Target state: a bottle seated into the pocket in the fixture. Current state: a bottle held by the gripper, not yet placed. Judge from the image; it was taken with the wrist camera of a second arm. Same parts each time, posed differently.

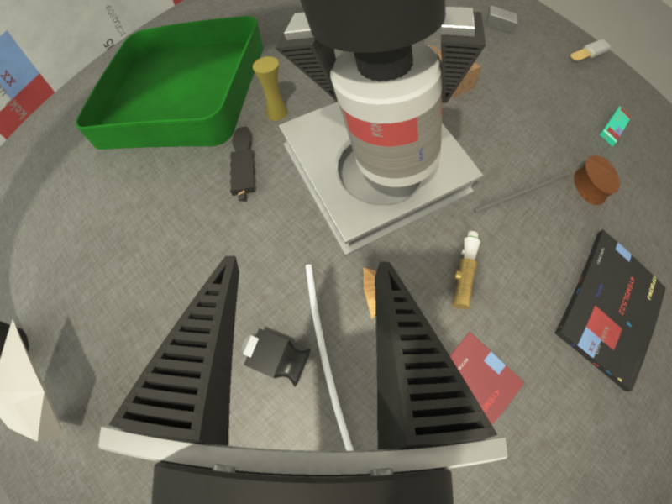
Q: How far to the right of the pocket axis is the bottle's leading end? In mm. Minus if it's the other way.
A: 11.7
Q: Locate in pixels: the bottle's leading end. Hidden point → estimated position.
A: [398, 152]
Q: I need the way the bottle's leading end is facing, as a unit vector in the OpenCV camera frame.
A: [0.22, 0.37, 0.90]

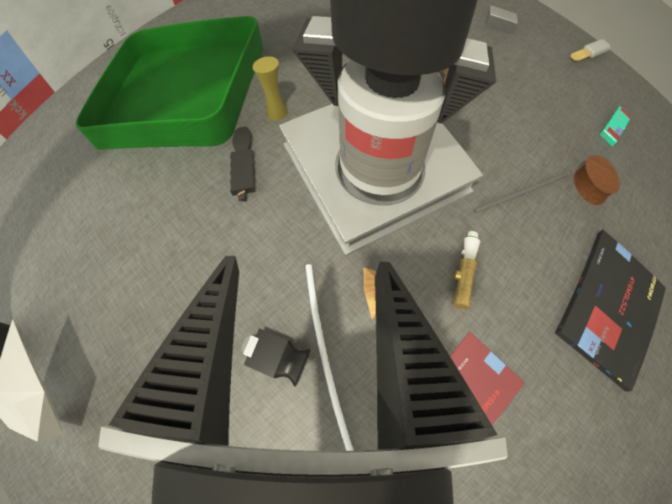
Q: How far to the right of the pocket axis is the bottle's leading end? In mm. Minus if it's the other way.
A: 0.0
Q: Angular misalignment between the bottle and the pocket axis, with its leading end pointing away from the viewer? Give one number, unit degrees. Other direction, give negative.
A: 0
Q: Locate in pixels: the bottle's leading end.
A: [381, 160]
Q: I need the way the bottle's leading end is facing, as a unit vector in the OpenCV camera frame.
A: [0.03, 0.35, 0.94]

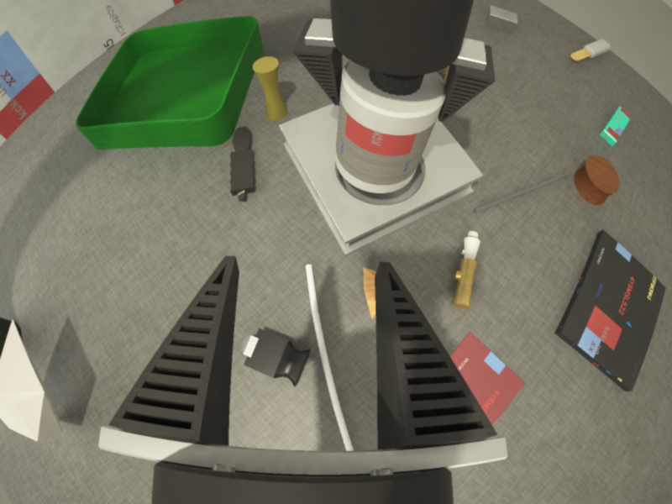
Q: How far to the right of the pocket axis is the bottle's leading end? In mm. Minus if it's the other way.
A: -4.4
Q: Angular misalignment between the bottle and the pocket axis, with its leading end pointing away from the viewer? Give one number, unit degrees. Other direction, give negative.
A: -2
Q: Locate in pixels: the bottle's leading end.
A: [375, 159]
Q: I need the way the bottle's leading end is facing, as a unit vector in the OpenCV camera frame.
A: [-0.05, 0.37, 0.93]

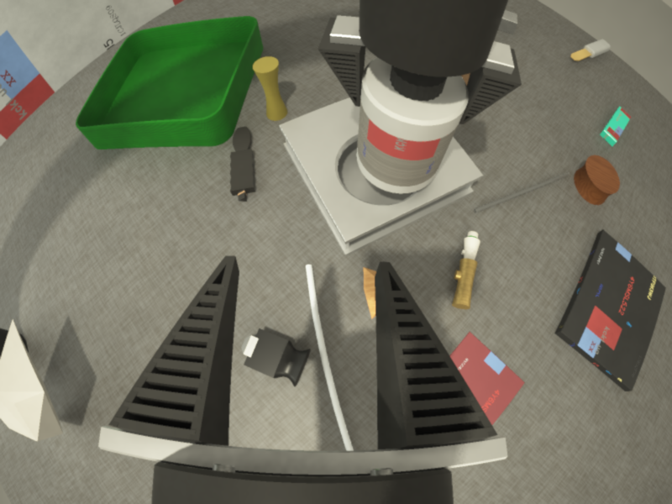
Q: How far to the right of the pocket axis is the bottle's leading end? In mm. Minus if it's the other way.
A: 12.3
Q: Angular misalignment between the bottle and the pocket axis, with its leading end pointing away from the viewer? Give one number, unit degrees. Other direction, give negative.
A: 2
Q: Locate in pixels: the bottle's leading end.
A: [397, 158]
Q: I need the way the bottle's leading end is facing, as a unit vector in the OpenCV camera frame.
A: [0.01, 0.31, 0.95]

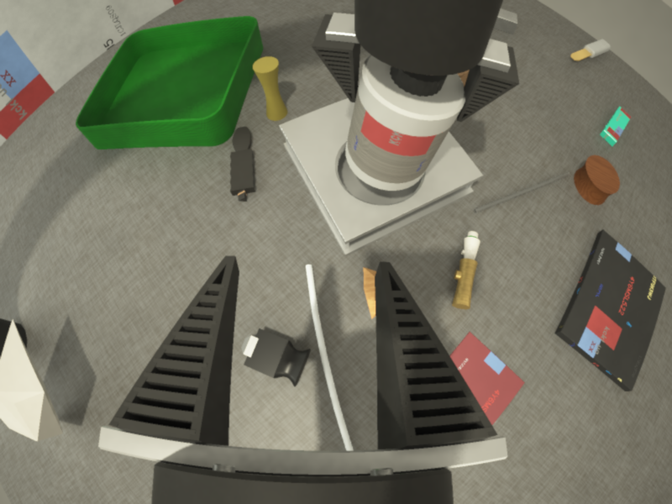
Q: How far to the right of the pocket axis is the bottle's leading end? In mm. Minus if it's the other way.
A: 3.2
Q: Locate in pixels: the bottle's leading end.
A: [386, 155]
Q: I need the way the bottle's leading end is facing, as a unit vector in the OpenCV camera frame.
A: [-0.10, 0.33, 0.94]
